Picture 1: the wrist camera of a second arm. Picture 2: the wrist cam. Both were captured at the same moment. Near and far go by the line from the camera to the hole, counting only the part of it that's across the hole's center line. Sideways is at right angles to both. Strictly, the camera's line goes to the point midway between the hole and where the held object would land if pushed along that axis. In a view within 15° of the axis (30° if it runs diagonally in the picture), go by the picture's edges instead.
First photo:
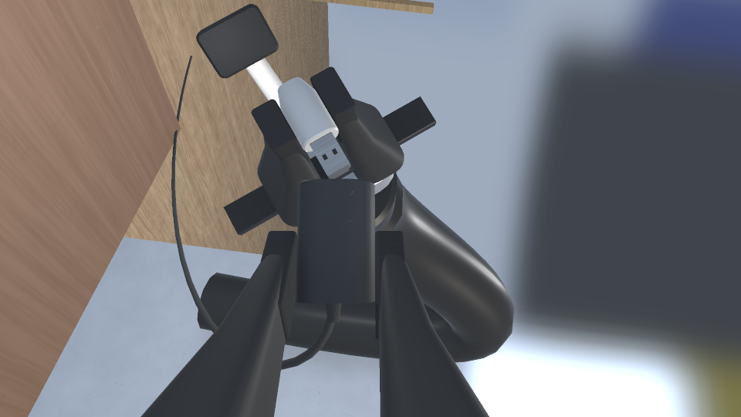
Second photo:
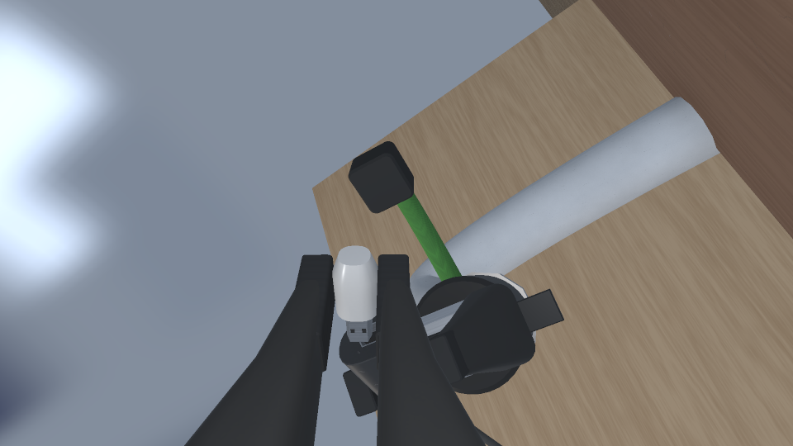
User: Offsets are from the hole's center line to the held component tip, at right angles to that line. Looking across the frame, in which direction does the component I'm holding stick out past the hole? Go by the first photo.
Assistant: To the right.
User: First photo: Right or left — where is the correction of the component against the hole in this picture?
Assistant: Left
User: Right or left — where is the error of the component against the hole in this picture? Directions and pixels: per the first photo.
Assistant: Right
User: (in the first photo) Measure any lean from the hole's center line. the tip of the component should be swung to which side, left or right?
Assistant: left
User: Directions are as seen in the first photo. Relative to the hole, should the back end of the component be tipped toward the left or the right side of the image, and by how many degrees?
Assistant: Toward the right side, 29.6 degrees
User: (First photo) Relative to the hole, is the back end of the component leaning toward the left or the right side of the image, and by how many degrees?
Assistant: Toward the left side, 29.6 degrees
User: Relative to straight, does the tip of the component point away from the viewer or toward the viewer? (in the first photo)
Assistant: toward
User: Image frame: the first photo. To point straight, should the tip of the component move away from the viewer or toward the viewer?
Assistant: away
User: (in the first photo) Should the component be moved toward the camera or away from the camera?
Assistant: toward the camera
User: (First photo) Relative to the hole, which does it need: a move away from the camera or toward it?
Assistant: toward
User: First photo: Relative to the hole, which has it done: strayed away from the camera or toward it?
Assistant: away
